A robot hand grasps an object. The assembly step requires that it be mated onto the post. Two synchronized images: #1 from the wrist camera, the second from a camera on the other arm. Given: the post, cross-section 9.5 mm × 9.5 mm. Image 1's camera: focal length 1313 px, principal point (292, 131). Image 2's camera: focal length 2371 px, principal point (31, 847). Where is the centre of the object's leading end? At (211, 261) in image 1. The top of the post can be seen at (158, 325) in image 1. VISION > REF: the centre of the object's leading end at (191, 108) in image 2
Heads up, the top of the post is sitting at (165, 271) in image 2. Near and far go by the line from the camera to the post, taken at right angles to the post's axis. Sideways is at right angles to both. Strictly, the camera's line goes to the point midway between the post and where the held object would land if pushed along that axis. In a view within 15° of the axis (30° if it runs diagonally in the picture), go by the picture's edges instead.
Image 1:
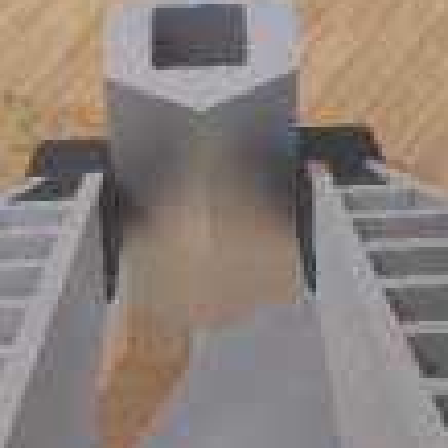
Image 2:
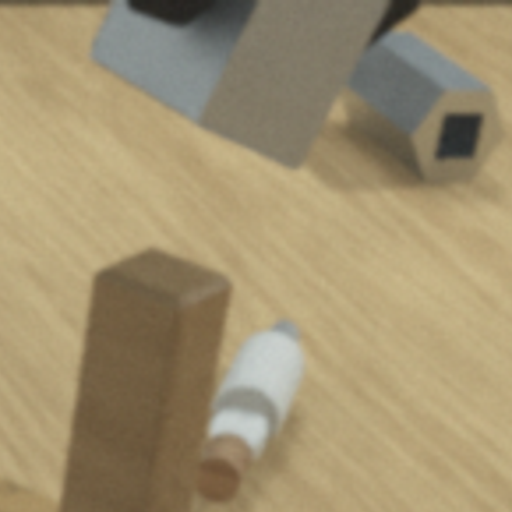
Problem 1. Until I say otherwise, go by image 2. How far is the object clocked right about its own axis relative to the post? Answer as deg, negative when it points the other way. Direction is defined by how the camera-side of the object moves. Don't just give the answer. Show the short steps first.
Across its bottom, its midline runs from (96, 49) to (291, 168)
Matched to the post, that would run from (96, 49) to (291, 168)
So it's rolled about 0°
=> 0
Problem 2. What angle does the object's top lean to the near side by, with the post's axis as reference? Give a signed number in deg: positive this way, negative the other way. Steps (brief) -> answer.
If it were straight, the object would be seen about 72° from end-on
It's seen about 85° from end-on
Its top leans 85 - 72 = 13° to the far side, so its bottom points to the near side
=> -13
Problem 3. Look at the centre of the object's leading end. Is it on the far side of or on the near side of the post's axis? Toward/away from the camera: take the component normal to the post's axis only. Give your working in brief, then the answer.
Image 2: bottom at (191, 108), post at (165, 271)
Image 1: bottom at (211, 261), post at (158, 325)
Let g be the gap along the axis, d the offset away from image 2's camera, and s the offset to the right in image 2
s ≈ 0.0 mm
In image 2 it looks 13.6 mm out along the axis: 0.93 g + 0.37 d = 13.6
In image 1 it looks 9.9 mm out along the axis: 0.51 g - 0.72 d + 0.47 s = 9.9
Solving: g = 15.7 mm, d = -2.6 mm
=> near side
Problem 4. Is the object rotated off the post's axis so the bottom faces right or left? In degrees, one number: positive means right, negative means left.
-18
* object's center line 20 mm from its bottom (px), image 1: (205, 145)
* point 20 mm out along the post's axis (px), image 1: (204, 250)
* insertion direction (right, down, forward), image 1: [-0.35, 0.56, 0.75]
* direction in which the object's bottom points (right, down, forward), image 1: [-0.01, 0.72, 0.70]
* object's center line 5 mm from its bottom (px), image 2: (220, 52)
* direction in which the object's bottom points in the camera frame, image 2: [-0.45, 0.81, 0.38]
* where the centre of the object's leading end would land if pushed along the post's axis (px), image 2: (162, 282)
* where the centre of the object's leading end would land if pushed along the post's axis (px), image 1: (175, 319)
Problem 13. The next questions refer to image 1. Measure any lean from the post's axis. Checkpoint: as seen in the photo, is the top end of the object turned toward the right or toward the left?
left
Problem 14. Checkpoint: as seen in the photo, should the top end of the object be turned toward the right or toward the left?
right
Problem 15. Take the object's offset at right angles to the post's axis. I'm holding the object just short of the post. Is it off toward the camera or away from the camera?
It's off away from the camera.
